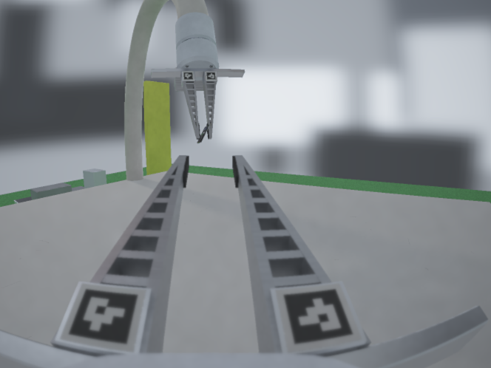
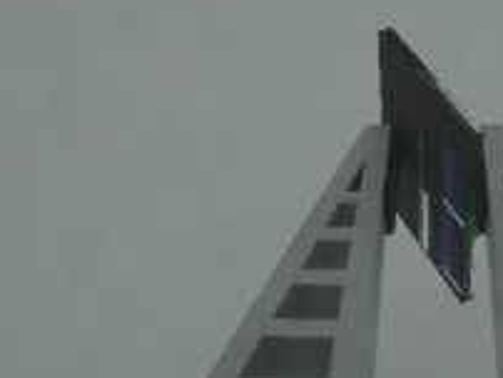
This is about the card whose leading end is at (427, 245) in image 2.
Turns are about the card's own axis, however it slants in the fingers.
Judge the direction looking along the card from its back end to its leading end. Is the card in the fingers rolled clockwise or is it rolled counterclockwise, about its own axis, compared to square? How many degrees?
28.8° counterclockwise
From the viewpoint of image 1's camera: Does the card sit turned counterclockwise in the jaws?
No
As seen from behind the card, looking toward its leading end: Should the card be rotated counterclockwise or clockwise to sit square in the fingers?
Clockwise
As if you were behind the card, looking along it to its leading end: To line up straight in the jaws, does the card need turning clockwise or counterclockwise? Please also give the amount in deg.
28.8° clockwise
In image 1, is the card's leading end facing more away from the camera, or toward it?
Toward
